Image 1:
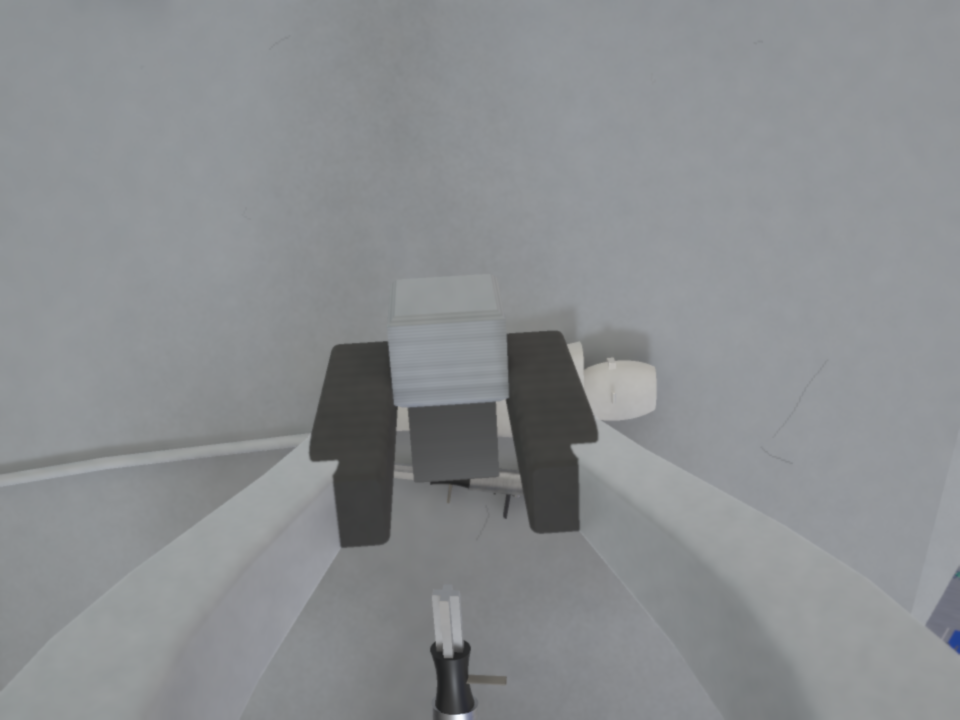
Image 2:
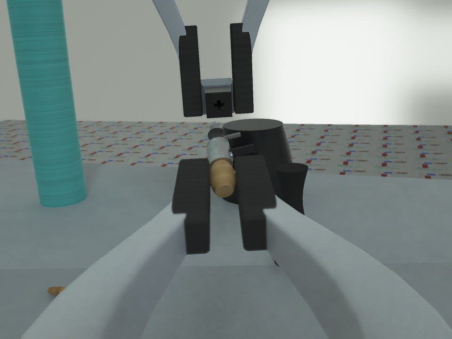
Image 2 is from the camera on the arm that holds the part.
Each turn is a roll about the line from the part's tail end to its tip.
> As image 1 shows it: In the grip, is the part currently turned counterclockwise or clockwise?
Clockwise
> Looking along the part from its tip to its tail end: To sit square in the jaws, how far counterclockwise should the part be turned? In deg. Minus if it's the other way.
+10
